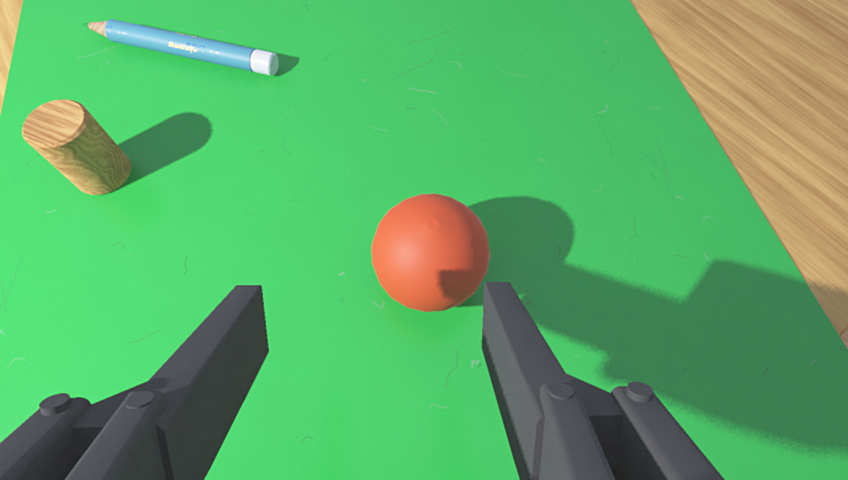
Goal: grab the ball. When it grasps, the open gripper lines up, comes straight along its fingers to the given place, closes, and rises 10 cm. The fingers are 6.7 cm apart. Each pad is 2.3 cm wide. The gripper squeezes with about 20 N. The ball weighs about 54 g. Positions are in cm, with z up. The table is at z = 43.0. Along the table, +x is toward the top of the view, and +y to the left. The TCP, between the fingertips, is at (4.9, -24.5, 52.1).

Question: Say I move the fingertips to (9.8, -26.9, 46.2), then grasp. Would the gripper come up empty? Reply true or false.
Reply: false

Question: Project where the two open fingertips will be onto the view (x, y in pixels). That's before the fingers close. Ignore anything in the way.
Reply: (366, 256) and (510, 254)
